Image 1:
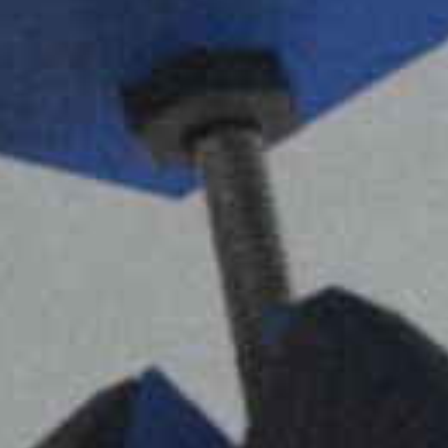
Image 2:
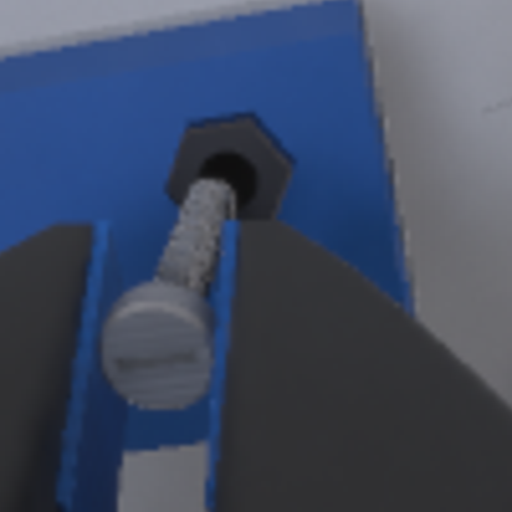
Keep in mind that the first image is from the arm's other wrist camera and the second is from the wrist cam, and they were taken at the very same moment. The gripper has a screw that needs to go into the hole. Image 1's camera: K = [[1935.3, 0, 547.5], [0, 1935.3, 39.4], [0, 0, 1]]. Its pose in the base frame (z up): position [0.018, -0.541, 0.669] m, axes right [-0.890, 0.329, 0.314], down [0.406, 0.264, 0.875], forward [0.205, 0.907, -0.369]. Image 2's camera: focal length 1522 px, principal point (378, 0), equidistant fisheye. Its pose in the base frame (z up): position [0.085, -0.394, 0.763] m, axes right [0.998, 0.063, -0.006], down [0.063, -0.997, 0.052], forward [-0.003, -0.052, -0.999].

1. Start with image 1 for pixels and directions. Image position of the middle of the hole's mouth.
(219, 135)

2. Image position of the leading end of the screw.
(229, 145)

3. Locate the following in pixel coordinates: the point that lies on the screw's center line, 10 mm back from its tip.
(253, 268)

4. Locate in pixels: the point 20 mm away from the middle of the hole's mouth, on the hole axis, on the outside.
(274, 394)

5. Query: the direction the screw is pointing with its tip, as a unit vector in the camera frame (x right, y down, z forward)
[-0.25, -0.81, 0.52]

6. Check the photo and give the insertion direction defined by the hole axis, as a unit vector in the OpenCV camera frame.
[-0.26, -0.86, 0.45]

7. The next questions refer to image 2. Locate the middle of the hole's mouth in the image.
(227, 181)

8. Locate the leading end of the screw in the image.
(211, 201)

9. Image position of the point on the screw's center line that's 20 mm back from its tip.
(183, 283)

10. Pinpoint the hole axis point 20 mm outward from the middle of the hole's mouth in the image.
(208, 241)

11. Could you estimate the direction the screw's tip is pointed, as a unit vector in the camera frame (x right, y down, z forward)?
[0.02, -0.22, 0.97]

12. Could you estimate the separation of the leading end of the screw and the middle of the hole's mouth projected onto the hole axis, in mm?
1.9

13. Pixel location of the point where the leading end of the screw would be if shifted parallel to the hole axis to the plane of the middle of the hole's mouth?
(213, 196)

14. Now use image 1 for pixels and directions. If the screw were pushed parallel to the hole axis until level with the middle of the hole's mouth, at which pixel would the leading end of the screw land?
(224, 121)

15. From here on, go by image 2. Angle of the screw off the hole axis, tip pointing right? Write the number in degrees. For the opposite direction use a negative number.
0

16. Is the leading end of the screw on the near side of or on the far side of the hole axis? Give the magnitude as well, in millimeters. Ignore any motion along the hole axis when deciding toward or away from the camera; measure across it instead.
2.0 mm to the far side

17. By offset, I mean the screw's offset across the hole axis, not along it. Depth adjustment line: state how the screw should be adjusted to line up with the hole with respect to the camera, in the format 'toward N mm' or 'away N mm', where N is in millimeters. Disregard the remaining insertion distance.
toward 2.0 mm

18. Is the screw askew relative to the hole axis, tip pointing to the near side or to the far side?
near side

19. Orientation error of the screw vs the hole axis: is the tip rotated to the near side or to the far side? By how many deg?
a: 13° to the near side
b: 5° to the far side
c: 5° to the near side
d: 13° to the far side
c
